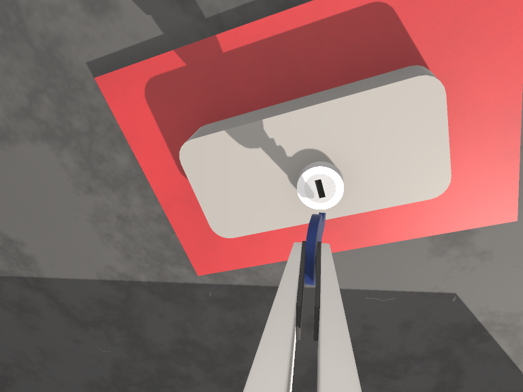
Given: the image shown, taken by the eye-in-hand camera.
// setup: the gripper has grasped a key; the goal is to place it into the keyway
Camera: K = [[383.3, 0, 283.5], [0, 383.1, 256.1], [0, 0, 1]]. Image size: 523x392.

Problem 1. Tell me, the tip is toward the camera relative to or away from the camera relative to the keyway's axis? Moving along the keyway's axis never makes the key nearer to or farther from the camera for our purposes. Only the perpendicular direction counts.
Away
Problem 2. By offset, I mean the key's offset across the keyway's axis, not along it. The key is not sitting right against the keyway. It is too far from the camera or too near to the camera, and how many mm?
Too far from the camera, by 10.2 mm.
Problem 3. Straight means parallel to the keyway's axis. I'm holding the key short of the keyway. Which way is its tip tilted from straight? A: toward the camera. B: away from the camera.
B
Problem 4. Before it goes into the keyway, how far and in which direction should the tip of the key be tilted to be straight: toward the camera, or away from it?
4° toward the camera
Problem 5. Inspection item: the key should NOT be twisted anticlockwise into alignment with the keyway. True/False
False
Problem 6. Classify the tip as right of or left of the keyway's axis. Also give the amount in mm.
2.5 mm right
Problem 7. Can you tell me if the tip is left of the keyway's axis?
No
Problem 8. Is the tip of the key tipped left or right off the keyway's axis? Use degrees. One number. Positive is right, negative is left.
4
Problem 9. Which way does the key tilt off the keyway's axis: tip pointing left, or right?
Right
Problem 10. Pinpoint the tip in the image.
[322, 215]
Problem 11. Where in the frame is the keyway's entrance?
[320, 188]
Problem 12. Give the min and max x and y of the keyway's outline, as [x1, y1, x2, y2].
[314, 179, 325, 198]
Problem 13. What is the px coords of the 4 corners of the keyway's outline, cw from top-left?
[314, 180], [320, 179], [325, 196], [319, 198]
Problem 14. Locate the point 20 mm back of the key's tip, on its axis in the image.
[317, 235]
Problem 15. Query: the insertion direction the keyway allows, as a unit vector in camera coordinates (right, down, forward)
[0.12, -0.58, 0.81]
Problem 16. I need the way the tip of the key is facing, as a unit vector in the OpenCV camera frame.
[0.20, -0.51, 0.83]
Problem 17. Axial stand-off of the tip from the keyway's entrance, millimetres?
6.7 mm
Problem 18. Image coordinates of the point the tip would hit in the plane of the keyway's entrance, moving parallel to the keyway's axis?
[323, 208]
